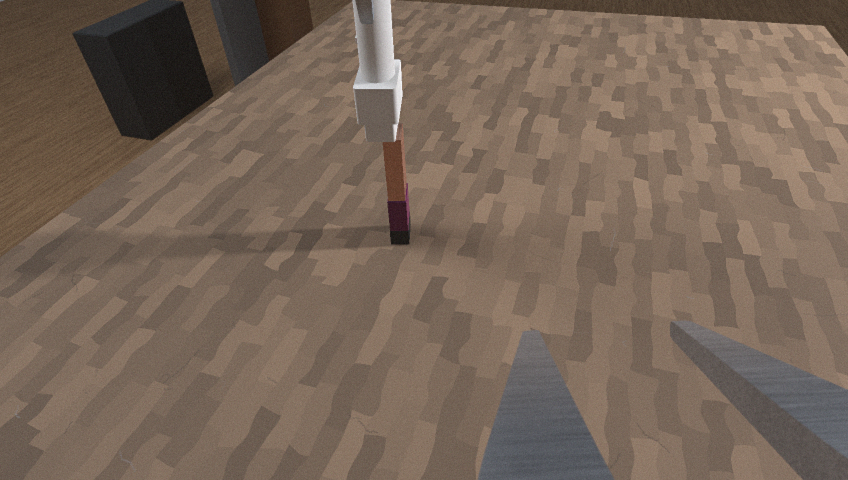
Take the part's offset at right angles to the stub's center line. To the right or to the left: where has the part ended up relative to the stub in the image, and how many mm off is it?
To the left, 4.9 mm

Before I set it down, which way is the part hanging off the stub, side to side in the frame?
Left

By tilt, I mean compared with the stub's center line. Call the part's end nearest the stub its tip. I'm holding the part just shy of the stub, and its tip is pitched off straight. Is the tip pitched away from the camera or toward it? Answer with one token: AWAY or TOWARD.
AWAY

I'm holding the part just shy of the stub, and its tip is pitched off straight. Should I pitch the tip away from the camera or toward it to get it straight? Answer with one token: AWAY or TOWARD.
TOWARD

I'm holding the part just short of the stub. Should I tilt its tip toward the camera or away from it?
Toward the camera.
